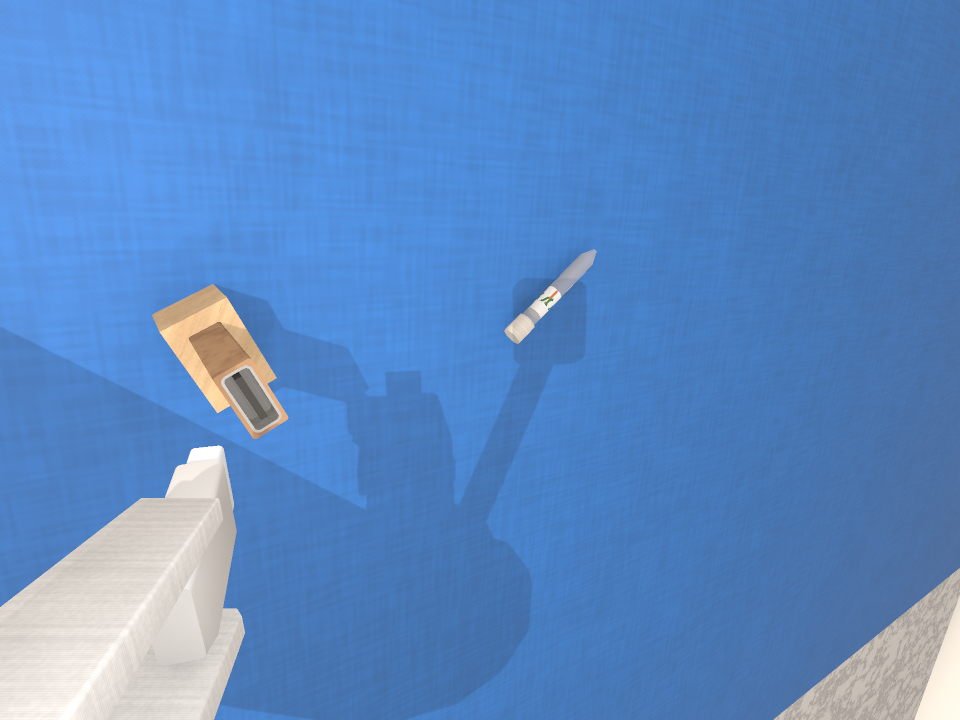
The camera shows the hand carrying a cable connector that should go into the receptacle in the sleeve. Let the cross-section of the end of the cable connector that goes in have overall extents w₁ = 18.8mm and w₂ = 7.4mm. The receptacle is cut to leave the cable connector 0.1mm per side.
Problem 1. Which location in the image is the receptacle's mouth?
(252, 399)

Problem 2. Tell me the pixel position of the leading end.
(213, 478)

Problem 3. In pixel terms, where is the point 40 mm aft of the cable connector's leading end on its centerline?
(179, 606)

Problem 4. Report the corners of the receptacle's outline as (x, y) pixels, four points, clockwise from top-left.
(222, 380), (247, 366), (280, 417), (257, 431)

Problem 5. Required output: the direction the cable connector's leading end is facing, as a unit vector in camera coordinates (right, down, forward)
[-0.25, -0.42, 0.87]

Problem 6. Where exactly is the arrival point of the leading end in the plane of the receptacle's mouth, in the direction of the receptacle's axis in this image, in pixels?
(196, 439)

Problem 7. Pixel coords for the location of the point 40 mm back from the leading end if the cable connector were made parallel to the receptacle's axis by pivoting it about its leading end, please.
(251, 570)

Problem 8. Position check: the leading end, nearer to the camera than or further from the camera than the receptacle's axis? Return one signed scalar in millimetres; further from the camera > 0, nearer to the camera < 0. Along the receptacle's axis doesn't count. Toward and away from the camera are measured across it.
3

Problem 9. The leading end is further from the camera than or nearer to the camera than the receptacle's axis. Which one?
Further

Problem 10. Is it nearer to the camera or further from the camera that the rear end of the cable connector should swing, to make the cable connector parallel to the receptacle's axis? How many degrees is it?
0°

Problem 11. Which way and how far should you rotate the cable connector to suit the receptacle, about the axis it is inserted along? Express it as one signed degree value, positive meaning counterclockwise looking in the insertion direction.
+21°

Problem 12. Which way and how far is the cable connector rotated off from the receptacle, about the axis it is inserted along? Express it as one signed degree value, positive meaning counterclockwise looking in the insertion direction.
-21°

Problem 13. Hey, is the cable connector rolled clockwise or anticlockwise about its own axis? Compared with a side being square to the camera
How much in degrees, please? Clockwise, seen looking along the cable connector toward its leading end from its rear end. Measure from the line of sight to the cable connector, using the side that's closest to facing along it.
Anticlockwise, 20°

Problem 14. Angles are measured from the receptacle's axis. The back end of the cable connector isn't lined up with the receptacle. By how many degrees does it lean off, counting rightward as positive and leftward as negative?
-19°

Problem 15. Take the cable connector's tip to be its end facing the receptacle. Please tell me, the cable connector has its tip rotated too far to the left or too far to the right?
Too far to the right.
